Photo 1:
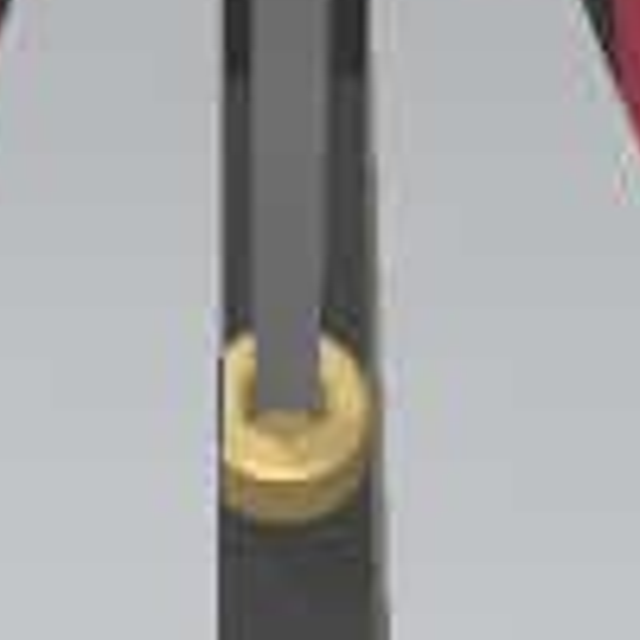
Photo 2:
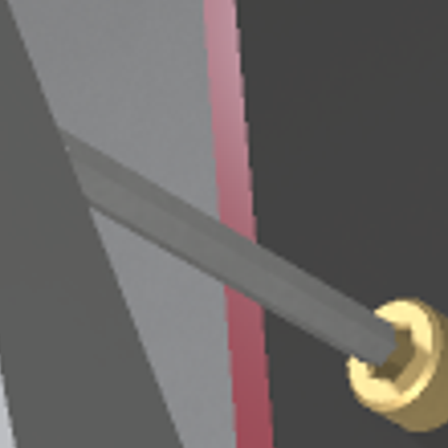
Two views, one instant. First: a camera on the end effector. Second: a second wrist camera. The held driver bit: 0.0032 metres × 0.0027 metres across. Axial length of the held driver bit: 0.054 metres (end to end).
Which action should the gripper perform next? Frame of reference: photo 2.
It's lined up and straight, so guide it straight in.
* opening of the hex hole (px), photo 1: [284, 397]
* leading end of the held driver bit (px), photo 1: [286, 384]
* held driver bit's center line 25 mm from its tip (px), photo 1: [290, 37]
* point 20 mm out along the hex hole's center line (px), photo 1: [287, 127]
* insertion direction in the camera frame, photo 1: [0.00, 0.72, 0.69]
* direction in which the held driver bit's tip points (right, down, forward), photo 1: [0.00, 0.72, 0.70]
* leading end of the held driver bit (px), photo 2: [379, 344]
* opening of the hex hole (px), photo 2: [390, 351]
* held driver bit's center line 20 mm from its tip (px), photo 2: [155, 214]
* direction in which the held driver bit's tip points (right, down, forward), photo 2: [0.75, 0.49, 0.45]
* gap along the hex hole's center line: 1 mm
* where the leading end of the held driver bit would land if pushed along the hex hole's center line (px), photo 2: [390, 351]
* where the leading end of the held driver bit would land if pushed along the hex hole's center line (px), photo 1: [286, 396]
